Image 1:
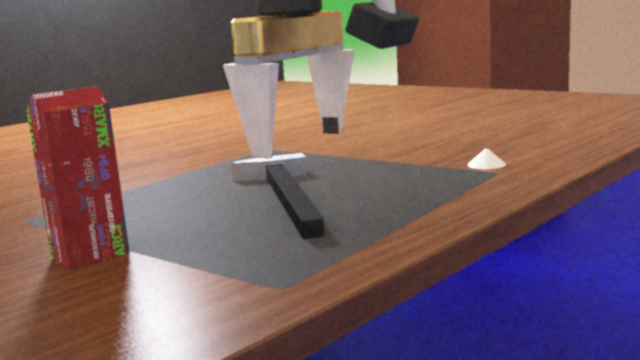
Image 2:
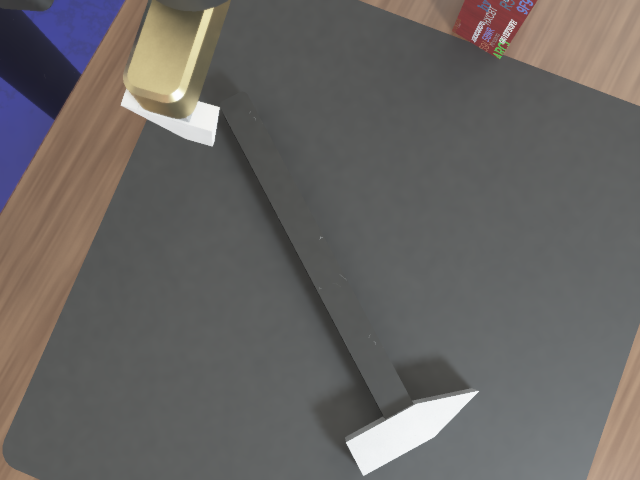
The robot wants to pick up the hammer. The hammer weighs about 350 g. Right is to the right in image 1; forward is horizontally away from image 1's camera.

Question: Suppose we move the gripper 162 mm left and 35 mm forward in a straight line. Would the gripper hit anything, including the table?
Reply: Yes
